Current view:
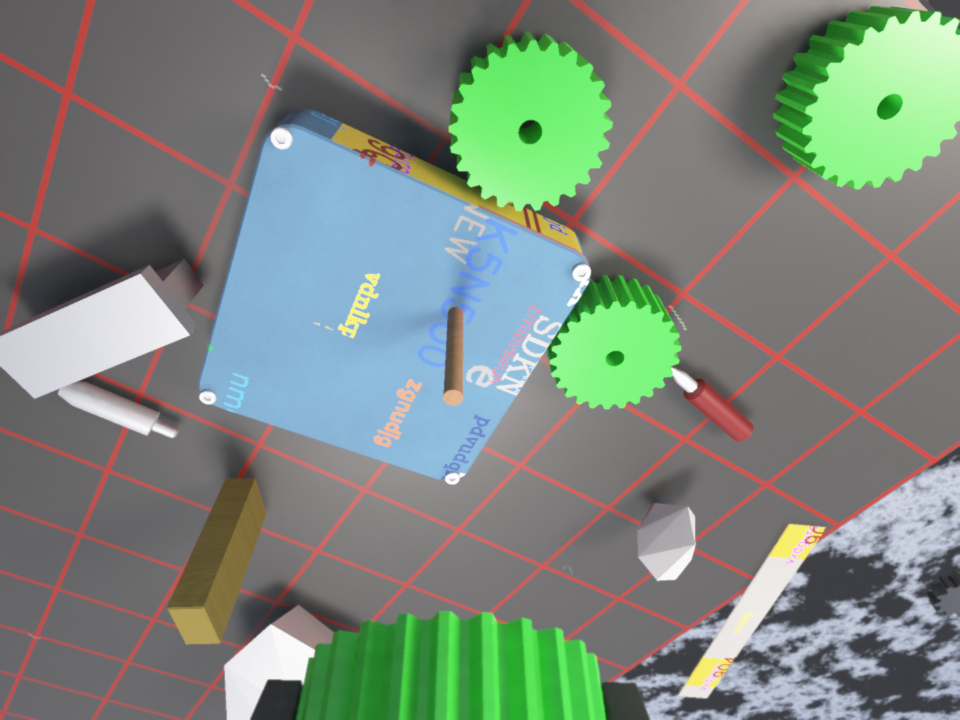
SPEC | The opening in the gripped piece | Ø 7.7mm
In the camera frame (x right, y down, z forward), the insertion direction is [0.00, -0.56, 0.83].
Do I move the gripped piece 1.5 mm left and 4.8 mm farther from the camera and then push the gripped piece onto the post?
No. Tilt the gripped piece's rear end 9° closer to the camera, pivoting on its leading end. Then make that move, and push it straight on.
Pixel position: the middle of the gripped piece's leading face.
[453, 674]
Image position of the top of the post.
[453, 397]
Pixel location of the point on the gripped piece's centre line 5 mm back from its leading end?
[452, 705]
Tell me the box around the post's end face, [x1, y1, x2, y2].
[443, 389, 463, 405]
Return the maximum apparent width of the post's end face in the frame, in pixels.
20 px
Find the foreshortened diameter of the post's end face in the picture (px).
16 px
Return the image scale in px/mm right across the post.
3.3
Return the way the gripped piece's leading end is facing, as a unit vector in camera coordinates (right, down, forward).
[0.00, -0.69, 0.73]
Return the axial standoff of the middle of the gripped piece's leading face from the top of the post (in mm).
87.9 mm
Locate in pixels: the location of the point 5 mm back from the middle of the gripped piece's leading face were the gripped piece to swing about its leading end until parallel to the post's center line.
[452, 703]
